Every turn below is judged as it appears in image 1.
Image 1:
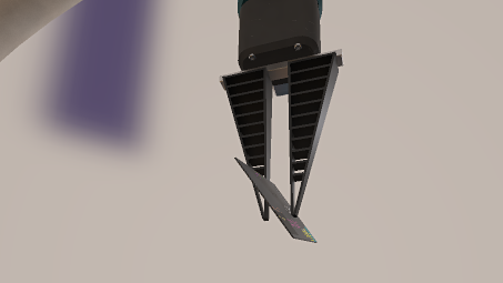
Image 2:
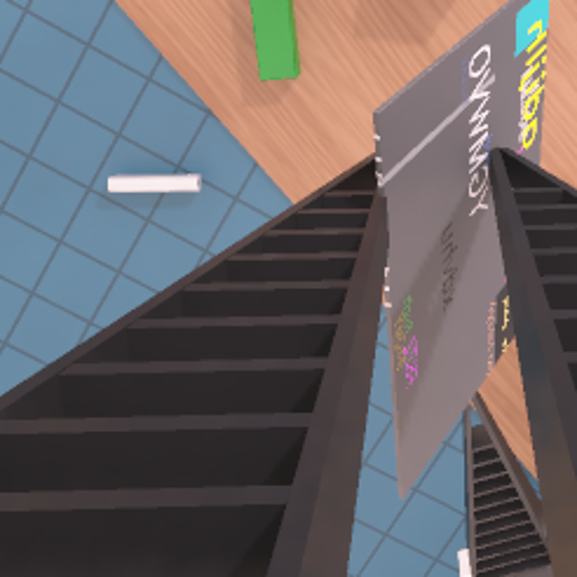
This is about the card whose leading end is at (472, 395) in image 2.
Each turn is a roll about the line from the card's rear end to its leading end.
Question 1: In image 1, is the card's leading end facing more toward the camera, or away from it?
Toward
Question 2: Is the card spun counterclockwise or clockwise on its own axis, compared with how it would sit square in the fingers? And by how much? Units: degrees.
Counterclockwise, 32°
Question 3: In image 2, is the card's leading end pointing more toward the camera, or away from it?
Away
